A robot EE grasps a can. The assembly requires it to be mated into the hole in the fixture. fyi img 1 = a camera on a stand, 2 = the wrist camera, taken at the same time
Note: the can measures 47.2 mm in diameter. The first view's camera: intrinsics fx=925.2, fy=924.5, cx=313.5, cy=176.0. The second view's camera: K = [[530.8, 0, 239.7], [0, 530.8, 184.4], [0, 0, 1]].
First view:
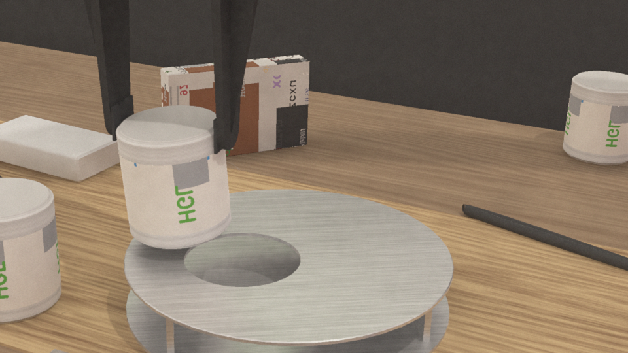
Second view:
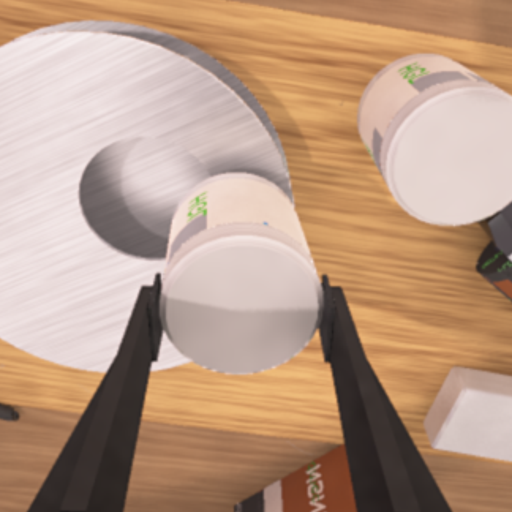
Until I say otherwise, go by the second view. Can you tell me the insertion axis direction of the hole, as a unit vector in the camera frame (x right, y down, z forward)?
[0.01, -0.43, 0.90]

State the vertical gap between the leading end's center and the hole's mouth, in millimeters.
7.4 mm

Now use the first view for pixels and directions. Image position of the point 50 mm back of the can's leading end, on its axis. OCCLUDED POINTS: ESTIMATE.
(169, 127)

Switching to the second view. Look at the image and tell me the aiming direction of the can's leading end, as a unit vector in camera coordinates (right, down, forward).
[-0.05, -0.37, 0.93]

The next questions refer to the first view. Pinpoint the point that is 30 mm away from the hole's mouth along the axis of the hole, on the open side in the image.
(242, 198)

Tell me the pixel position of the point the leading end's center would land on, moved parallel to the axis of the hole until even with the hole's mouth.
(181, 240)

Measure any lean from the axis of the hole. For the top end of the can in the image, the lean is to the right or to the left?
left

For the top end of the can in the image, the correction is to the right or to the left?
right

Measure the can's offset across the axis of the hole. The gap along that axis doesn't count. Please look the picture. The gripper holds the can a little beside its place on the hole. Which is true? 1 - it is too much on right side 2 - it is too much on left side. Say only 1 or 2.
2

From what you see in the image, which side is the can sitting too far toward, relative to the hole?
The left

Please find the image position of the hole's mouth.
(242, 258)

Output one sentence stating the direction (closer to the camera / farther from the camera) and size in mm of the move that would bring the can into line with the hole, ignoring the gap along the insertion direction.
Move it 19.4 mm closer to the camera.

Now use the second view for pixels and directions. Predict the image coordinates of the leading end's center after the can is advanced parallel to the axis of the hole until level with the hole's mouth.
(235, 219)

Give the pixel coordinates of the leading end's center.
(235, 229)

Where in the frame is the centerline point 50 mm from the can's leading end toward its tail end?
(242, 308)

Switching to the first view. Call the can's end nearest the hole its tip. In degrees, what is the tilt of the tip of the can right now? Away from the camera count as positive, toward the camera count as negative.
+2°

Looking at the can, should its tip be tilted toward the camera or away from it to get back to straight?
toward

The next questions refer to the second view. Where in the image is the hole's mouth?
(148, 202)

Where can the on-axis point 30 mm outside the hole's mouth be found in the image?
(133, 243)

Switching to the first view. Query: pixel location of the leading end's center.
(181, 226)

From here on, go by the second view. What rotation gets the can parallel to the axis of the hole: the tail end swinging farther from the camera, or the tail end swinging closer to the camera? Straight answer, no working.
farther

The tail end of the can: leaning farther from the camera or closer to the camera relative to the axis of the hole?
closer
